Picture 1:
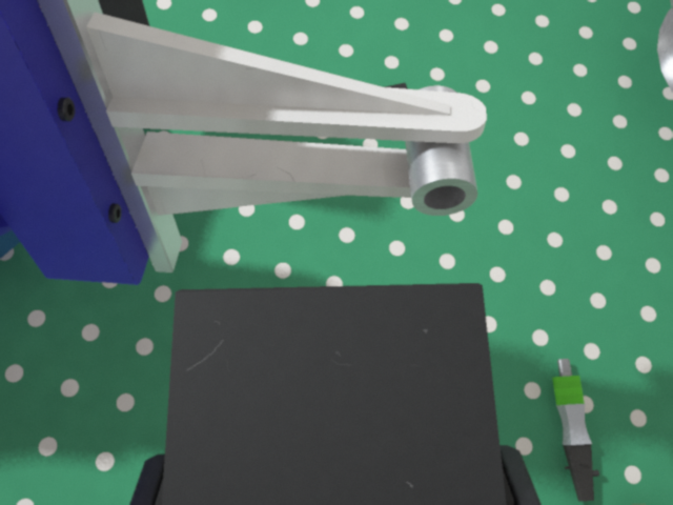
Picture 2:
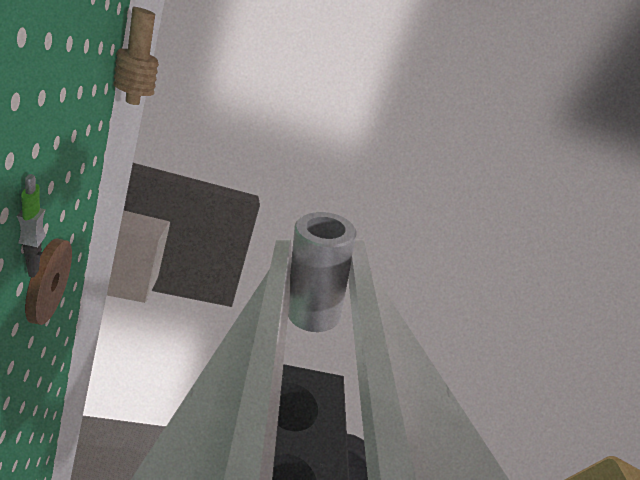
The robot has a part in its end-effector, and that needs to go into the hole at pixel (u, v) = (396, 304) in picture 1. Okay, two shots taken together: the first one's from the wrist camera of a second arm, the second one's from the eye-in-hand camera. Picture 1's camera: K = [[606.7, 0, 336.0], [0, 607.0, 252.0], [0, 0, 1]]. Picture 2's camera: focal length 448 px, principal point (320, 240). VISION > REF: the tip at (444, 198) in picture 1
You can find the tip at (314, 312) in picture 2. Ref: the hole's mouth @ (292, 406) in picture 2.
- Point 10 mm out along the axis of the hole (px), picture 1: (393, 259)
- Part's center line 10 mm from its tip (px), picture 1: (439, 162)
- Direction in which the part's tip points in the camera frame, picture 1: [0.03, 0.87, -0.49]
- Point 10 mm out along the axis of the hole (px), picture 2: (301, 384)
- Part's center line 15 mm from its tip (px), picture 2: (320, 268)
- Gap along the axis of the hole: 24.6 mm
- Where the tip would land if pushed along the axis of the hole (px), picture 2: (291, 369)
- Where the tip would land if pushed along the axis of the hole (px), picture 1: (454, 304)
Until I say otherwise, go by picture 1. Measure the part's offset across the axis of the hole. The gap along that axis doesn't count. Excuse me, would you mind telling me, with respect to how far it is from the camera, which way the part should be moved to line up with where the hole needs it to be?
Nearer the camera
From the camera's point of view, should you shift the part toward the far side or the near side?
The near side
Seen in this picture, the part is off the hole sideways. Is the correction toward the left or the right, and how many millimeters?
Toward the left, 12.1 mm
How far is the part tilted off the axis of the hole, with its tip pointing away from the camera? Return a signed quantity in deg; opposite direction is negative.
-10
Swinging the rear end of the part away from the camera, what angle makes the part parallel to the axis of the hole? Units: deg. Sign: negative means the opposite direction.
-10
